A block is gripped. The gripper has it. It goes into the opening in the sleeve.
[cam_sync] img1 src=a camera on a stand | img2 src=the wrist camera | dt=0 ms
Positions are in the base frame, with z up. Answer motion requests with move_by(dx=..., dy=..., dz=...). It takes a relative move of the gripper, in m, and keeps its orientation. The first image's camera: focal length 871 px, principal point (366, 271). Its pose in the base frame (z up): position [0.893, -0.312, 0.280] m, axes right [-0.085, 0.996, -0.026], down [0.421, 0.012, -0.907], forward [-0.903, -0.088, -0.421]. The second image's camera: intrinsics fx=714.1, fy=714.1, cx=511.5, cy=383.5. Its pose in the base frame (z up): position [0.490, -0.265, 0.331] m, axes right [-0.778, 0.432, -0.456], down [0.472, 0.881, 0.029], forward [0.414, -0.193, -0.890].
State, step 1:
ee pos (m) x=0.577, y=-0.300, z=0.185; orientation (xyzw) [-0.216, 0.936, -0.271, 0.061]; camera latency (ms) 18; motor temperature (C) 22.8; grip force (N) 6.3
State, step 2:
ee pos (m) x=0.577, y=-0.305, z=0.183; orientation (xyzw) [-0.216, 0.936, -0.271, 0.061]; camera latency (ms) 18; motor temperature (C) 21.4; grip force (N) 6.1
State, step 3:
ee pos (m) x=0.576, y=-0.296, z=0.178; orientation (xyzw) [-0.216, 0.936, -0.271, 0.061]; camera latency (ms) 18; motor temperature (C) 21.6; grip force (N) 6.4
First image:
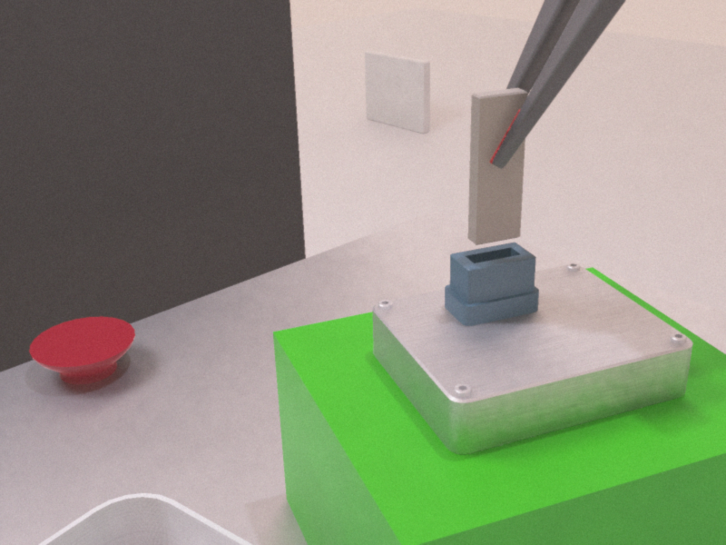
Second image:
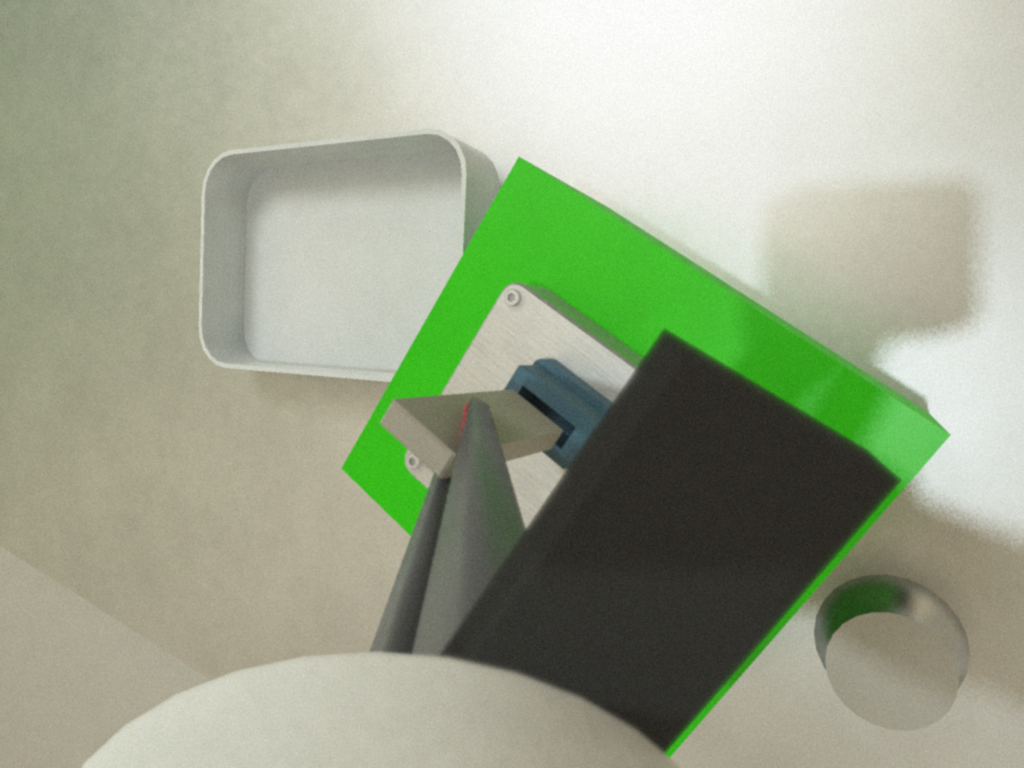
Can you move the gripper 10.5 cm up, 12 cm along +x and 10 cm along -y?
move_by(dx=0.120, dy=-0.100, dz=0.105)

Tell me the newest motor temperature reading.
21.6 C

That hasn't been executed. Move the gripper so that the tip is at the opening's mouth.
move_by(dx=0.000, dy=0.000, dz=-0.007)
